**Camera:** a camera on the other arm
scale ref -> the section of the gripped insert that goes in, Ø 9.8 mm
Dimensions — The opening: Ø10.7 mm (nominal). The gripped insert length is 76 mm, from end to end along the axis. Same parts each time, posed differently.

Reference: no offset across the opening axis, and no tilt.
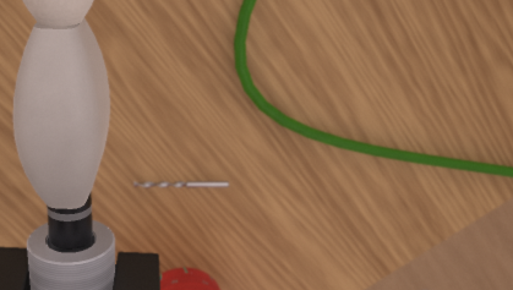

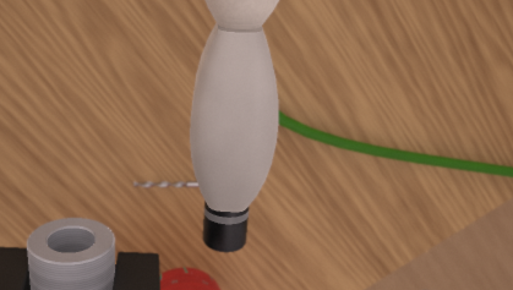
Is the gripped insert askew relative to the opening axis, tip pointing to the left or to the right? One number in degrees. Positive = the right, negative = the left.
0

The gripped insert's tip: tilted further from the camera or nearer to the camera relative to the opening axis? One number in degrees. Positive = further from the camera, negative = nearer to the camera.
0

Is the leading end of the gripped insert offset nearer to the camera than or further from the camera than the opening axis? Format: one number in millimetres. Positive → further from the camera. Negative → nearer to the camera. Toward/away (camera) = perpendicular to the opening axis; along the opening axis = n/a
-1

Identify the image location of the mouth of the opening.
[71, 238]

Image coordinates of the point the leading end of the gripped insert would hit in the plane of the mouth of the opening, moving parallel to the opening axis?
[224, 241]

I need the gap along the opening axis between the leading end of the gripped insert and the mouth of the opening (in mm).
0

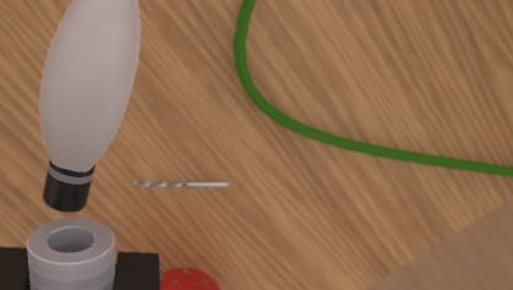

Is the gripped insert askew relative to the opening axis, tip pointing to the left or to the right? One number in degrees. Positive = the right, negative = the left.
-13

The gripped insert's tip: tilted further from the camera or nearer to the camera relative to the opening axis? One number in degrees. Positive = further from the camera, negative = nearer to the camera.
2

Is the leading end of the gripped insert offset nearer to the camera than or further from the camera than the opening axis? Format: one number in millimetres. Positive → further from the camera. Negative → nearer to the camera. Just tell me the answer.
2

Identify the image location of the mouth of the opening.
[71, 238]

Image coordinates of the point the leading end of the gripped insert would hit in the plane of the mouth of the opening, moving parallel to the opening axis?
[66, 235]

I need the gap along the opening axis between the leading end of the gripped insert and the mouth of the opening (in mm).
9

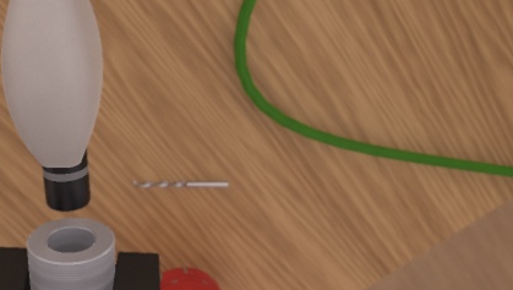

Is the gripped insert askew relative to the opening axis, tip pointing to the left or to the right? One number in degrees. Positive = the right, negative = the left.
2

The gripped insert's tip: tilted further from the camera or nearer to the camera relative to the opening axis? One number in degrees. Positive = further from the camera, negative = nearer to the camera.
-1

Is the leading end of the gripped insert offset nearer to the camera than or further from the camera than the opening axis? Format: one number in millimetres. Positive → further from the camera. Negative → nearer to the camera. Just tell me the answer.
0

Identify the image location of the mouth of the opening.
[71, 238]

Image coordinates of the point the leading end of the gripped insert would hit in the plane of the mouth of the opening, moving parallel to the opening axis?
[70, 238]

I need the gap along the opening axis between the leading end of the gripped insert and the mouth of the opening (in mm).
10

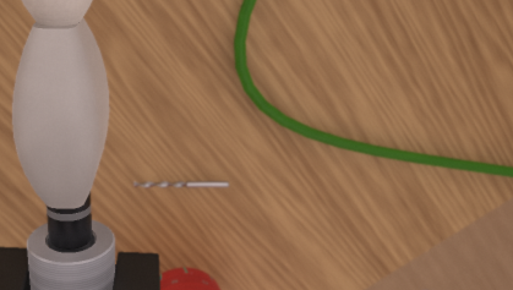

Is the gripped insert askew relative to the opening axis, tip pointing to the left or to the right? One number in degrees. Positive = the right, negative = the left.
0

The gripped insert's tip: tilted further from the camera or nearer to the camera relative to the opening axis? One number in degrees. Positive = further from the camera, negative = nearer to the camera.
0

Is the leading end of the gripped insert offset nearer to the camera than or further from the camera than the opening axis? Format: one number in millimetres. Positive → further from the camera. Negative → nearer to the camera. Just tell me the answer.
0

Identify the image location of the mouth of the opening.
[71, 238]

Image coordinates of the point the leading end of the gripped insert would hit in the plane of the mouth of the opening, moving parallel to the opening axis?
[70, 238]

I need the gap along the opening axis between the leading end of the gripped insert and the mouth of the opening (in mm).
0

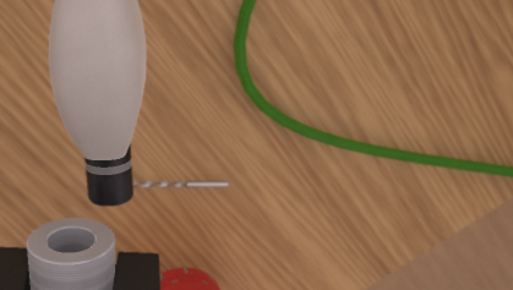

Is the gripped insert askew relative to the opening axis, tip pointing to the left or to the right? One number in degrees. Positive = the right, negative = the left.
3

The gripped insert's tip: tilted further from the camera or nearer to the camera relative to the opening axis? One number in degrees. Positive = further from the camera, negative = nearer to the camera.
-3

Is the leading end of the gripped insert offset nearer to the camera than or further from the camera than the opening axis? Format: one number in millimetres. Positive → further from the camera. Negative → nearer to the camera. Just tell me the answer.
-3

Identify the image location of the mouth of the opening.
[71, 238]

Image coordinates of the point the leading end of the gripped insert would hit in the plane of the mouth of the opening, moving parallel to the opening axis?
[111, 243]

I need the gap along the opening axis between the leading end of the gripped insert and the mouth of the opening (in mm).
12

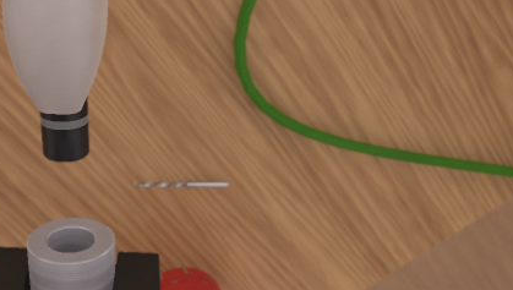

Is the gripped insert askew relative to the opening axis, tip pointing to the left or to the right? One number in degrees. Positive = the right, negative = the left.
0

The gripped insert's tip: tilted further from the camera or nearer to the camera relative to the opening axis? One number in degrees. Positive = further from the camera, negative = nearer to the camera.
0

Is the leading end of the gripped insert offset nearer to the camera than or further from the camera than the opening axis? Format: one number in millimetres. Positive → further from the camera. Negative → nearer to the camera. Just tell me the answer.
0

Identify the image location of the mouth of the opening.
[71, 238]

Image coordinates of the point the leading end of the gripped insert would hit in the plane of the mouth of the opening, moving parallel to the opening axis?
[70, 238]

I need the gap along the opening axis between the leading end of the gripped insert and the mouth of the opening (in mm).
21

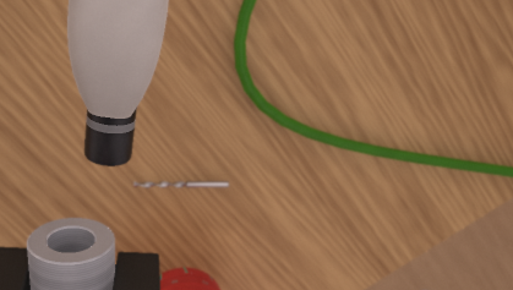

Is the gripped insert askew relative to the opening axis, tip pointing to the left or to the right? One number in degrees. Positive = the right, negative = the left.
-6

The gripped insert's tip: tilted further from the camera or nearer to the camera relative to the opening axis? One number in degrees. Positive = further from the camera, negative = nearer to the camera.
2

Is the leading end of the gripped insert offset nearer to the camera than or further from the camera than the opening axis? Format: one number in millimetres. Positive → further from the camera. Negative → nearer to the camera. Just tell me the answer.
-5

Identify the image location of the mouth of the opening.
[71, 238]

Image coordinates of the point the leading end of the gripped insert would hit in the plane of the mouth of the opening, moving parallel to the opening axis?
[109, 248]

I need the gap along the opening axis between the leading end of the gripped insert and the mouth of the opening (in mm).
22
